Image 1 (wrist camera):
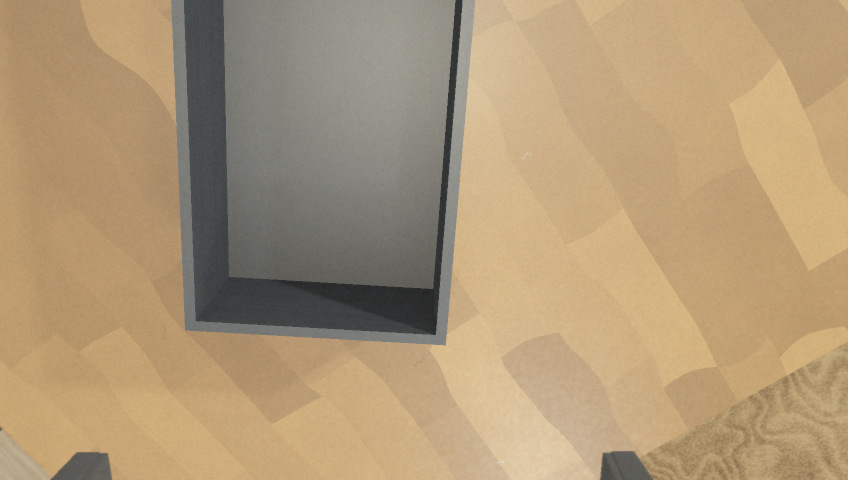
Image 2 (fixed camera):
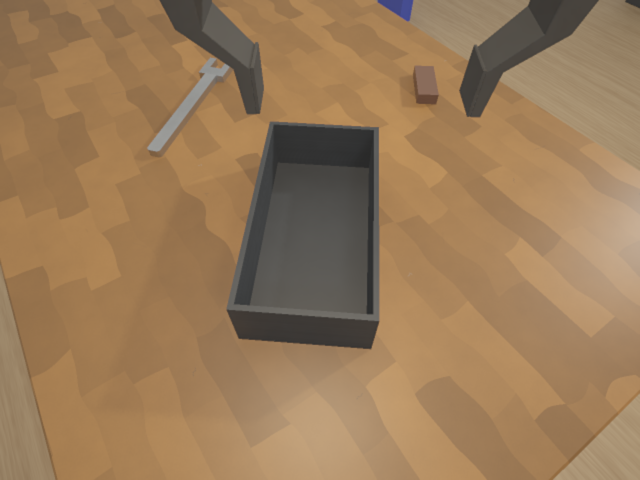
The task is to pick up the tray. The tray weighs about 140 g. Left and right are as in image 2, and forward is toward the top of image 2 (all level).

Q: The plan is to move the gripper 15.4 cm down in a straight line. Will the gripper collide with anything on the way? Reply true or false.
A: false
